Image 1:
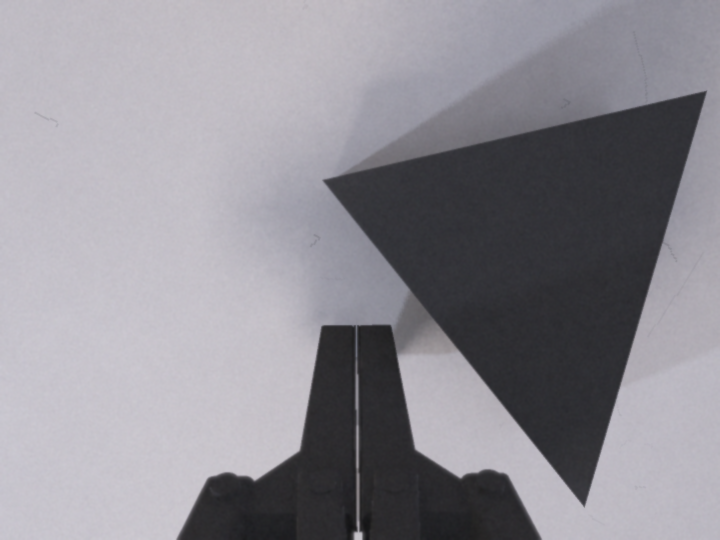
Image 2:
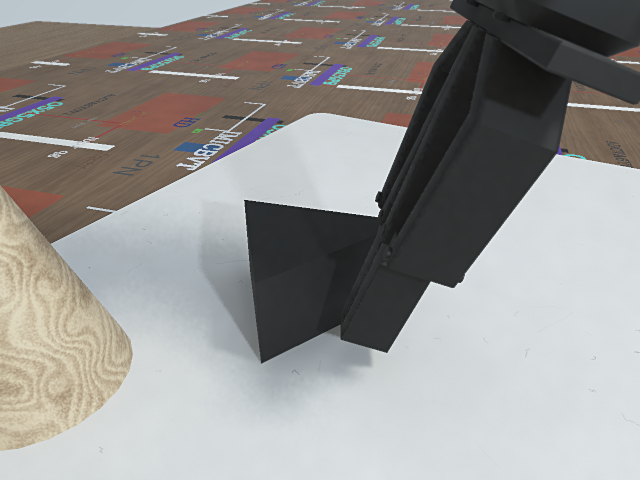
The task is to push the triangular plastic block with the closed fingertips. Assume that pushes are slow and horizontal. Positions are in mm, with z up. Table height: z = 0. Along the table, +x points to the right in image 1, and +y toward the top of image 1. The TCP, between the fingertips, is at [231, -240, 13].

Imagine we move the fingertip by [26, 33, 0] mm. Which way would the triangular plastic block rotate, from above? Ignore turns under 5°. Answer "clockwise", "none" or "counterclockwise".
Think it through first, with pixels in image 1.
The push goes from [356, 361] to [469, 221].
In image 1, it goes mostly up.
The center of mass is at [510, 254]. Projected to the push's height, it's at [502, 250].
The push's line passes left of the center of mass.
Pushing up, left of the center of mass, turns it clockwise.
Answer: clockwise
